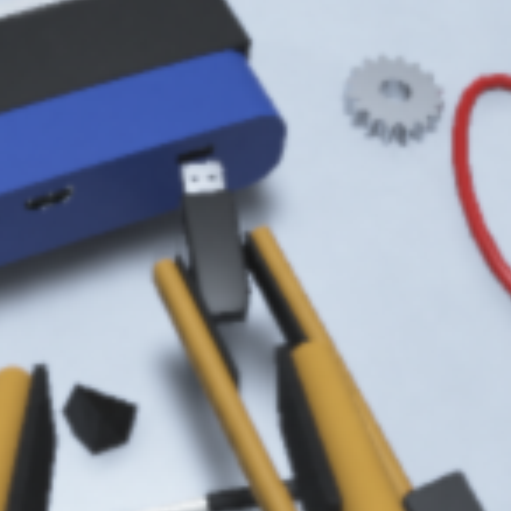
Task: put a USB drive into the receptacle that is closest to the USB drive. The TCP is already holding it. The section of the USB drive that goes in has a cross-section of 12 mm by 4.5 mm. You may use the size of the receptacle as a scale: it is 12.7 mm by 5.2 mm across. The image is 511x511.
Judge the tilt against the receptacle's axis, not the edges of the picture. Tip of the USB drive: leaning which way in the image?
Right
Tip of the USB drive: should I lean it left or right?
Left.
